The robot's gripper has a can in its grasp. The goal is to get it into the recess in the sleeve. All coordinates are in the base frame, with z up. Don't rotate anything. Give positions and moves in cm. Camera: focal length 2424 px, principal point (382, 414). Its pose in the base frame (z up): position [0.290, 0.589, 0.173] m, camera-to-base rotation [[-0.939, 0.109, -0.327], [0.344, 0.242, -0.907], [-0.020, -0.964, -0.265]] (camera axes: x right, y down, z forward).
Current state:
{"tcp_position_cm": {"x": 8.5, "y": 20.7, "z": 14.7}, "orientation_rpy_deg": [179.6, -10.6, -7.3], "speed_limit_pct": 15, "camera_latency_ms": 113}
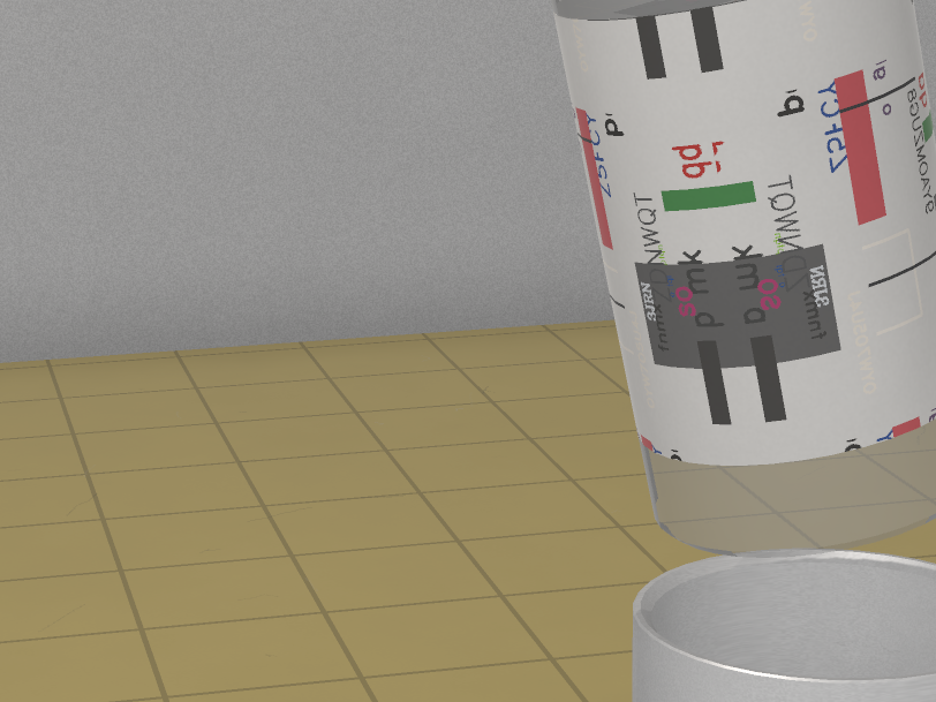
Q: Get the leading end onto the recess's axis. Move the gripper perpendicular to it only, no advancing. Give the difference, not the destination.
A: {"x": 0.1, "y": 0.5, "z": 0.0}
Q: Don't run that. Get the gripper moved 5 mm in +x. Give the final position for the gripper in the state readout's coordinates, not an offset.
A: {"x": 9.0, "y": 20.7, "z": 14.7}
